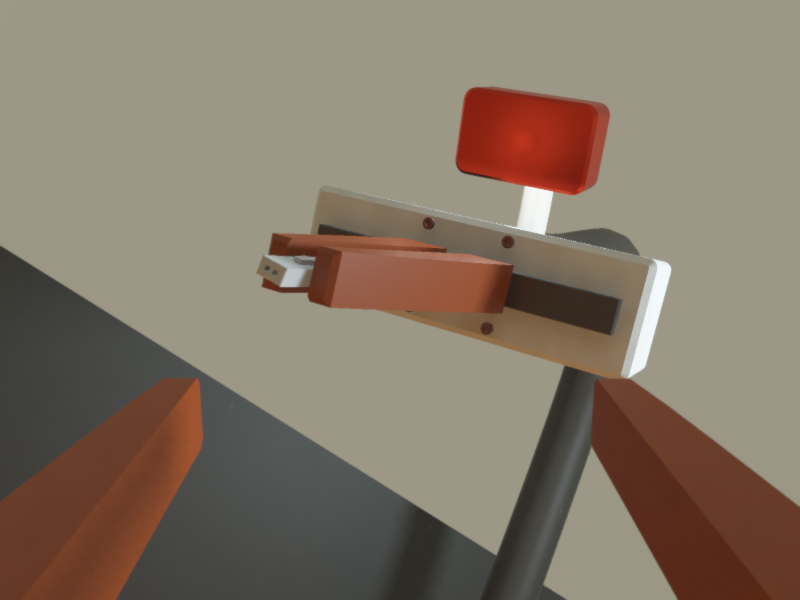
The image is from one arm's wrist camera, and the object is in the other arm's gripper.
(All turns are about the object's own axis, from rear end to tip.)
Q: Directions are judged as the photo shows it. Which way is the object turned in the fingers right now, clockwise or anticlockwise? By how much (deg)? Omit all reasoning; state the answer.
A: Clockwise, 12°
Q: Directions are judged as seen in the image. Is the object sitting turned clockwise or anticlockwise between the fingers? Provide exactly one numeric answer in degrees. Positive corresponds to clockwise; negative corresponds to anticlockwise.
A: 12
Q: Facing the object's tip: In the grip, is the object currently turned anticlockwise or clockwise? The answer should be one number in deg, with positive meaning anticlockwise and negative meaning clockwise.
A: -12
